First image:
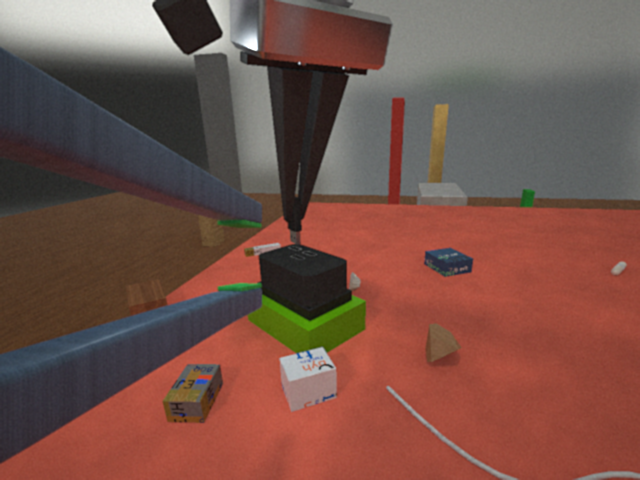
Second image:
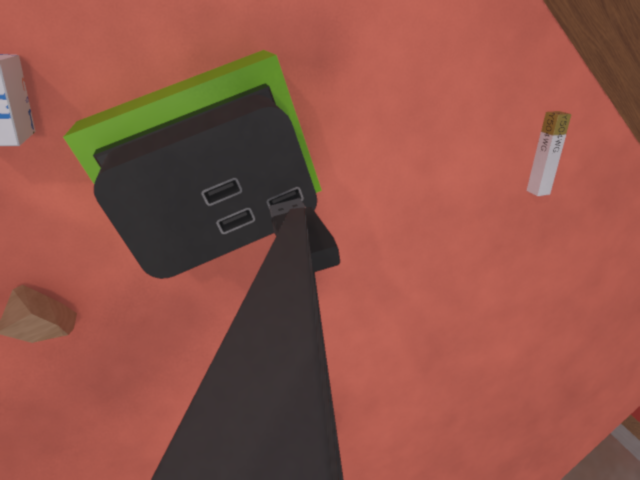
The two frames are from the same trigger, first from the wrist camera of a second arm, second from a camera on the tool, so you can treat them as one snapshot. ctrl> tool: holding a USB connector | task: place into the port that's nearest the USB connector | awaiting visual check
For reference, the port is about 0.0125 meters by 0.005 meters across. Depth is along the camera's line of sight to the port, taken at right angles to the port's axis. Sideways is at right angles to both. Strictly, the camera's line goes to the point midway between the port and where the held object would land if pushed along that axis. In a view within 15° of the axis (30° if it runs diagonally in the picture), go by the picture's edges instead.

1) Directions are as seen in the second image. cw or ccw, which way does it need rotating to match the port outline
ccw
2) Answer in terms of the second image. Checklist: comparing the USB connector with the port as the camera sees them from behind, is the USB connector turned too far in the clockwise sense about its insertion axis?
Yes
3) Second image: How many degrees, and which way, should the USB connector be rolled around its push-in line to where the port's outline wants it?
9.4° counterclockwise.
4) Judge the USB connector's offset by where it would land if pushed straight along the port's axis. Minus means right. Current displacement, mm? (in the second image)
1.3 mm
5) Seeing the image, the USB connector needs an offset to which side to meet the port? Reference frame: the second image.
The right
